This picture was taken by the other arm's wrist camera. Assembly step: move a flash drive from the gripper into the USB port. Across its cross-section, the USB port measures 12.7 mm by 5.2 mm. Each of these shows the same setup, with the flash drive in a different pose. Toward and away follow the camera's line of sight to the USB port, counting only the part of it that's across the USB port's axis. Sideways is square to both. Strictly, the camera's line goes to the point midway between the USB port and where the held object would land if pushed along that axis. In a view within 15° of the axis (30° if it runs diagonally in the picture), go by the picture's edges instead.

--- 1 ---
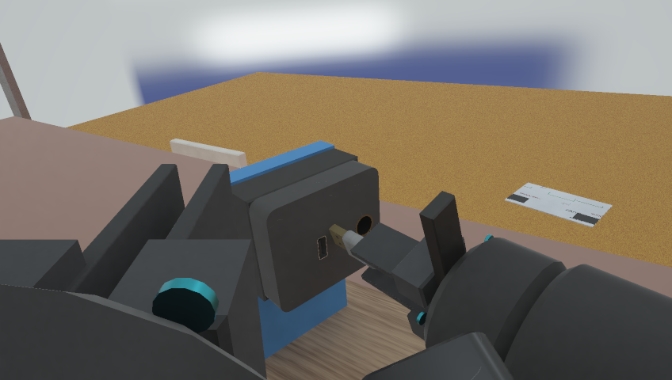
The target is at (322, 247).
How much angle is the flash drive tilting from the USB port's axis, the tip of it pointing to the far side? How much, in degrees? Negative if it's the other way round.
0
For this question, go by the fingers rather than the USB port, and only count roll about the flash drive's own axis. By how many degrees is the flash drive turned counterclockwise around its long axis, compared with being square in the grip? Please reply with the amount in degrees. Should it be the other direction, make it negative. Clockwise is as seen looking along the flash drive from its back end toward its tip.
0
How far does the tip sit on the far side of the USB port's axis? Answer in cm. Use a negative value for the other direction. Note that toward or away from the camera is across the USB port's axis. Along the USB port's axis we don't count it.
0.16
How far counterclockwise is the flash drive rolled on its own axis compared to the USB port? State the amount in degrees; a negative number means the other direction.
18
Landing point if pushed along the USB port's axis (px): (333, 233)
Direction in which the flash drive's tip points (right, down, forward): [-0.65, -0.30, 0.70]

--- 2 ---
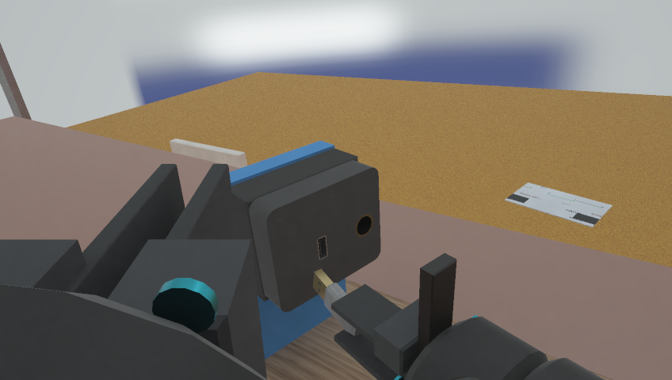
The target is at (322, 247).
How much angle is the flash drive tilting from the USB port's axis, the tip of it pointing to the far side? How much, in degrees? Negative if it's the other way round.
-9
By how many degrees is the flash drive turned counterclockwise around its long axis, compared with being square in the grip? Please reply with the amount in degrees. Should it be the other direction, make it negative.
-1
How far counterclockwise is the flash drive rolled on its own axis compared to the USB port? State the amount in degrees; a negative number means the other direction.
-1
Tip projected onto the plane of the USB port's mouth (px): (307, 271)
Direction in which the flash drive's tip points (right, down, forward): [-0.58, -0.53, 0.61]

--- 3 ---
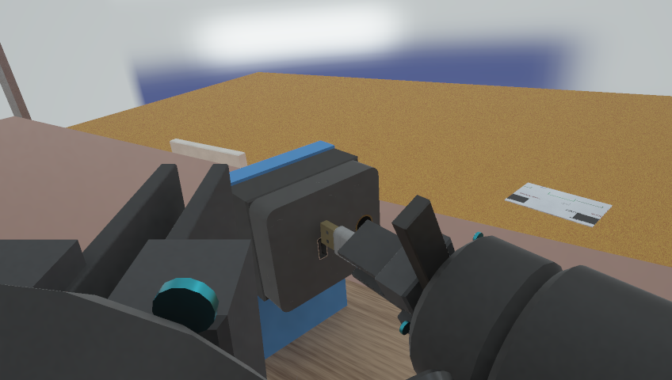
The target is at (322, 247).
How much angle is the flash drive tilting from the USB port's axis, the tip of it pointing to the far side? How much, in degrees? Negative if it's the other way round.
0
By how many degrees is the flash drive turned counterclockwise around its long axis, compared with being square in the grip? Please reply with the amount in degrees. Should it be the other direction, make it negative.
-26
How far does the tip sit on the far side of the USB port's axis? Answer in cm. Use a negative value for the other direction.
-0.86
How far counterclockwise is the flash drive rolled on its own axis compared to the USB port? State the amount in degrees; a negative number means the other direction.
-2
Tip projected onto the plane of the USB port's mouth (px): (320, 229)
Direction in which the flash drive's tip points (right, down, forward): [-0.65, -0.29, 0.70]

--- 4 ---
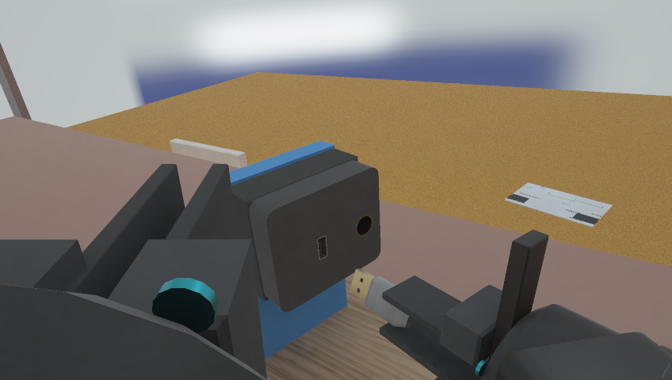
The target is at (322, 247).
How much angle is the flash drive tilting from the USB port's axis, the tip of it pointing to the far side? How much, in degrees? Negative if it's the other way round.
0
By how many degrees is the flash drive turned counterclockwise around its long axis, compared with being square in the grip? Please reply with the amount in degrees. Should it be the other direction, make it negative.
-20
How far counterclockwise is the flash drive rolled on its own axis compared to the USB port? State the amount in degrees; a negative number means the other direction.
-27
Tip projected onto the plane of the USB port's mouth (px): (319, 256)
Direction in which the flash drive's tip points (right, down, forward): [-0.65, -0.29, 0.70]

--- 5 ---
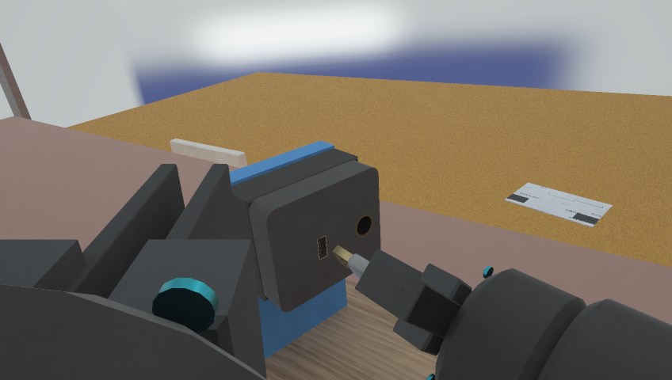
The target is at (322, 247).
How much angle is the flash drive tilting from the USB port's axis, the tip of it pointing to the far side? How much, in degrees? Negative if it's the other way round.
-5
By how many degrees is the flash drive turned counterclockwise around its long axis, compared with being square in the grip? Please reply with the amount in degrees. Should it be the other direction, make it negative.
-17
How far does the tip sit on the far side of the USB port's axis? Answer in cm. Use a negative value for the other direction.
0.05
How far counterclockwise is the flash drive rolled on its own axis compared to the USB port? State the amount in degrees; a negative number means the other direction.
27
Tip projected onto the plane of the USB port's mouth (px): (324, 245)
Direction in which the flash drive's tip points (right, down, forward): [-0.68, -0.35, 0.64]

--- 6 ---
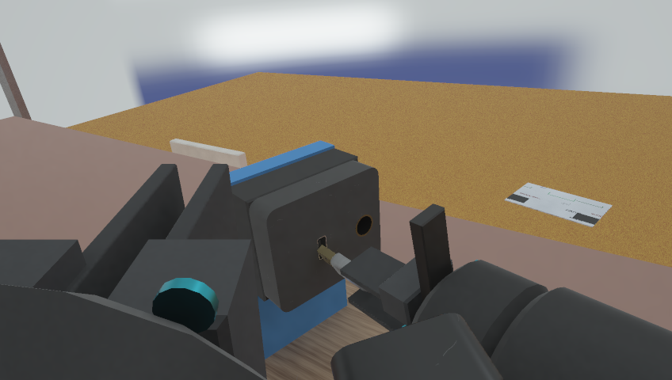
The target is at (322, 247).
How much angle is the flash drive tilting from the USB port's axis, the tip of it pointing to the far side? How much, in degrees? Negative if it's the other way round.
-4
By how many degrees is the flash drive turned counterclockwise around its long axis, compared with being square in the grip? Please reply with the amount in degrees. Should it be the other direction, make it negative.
20
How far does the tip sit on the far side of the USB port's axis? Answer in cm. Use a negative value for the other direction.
0.24
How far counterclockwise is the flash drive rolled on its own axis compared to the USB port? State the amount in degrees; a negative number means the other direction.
28
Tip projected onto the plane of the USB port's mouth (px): (322, 252)
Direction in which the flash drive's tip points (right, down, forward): [-0.67, -0.34, 0.66]

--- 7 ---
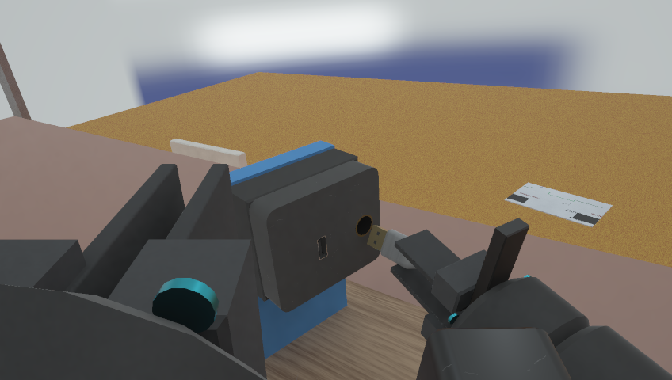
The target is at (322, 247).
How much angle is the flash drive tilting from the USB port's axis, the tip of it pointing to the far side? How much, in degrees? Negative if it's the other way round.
1
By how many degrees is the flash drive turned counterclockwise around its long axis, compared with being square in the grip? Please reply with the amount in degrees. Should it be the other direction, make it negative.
-30
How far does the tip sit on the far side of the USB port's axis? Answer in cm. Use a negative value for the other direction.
2.66
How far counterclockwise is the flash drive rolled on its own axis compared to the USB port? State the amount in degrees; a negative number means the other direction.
-29
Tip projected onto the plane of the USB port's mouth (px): (366, 231)
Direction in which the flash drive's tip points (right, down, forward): [-0.64, -0.28, 0.71]
